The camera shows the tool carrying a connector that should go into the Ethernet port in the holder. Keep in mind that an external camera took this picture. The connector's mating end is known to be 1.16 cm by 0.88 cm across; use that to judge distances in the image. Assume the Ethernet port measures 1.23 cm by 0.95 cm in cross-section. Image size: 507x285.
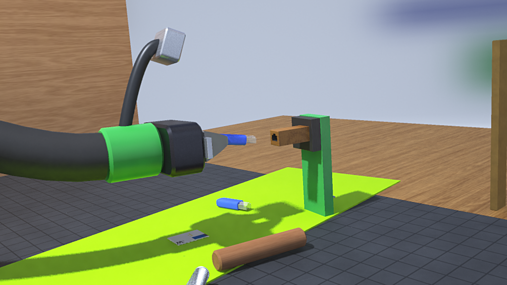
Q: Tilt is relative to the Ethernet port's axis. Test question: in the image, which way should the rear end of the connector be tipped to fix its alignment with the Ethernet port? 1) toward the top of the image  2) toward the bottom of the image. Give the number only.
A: 2

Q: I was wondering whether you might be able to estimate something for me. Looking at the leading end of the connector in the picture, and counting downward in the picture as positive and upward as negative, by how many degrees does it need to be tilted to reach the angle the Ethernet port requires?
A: -10°

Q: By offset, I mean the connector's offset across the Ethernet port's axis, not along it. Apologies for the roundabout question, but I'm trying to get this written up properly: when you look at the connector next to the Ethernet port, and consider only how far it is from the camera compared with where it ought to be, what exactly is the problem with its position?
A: It's too far from the camera

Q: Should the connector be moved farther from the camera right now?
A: No

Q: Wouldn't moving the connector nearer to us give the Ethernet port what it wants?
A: Yes
